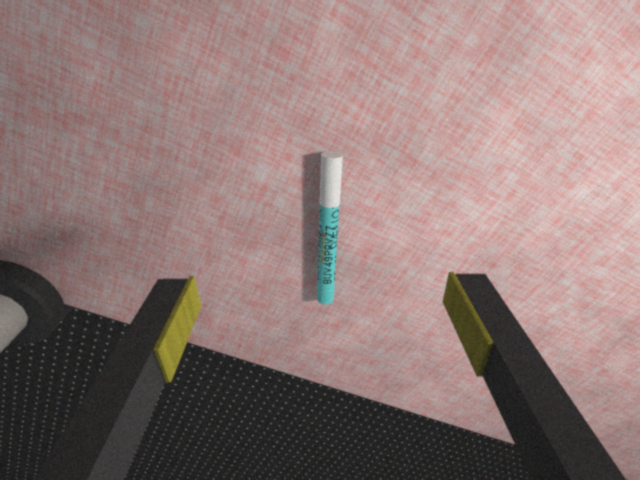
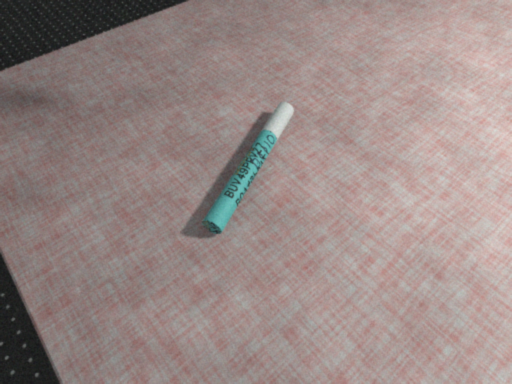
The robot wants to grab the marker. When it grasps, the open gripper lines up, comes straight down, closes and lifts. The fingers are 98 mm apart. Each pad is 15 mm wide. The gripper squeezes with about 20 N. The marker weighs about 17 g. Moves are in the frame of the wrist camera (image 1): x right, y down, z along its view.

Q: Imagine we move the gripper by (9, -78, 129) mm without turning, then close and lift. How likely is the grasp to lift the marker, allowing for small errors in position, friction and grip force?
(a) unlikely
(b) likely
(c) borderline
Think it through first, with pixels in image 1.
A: Open fingertips: (268, 164) and (397, 162)
Their height above the table: 7 mm
Way in: clear.
The fingers overlap it by 9 mm from their tips.
Width at the pads: 16 mm
Once gripped, the pads press on it head-on.
Weight: about 17 g
Center of mass: (328, 235), 64 mm horizontally from the middle of where it's gripped
The pads can hold that.
Answer: b

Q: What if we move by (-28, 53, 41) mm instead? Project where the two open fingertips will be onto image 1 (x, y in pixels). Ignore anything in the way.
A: (171, 383) and (362, 379)

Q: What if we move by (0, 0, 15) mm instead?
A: (210, 285) and (432, 282)

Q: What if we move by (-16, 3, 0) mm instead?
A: (157, 297) and (404, 293)

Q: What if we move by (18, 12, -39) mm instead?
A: (214, 352) and (553, 345)
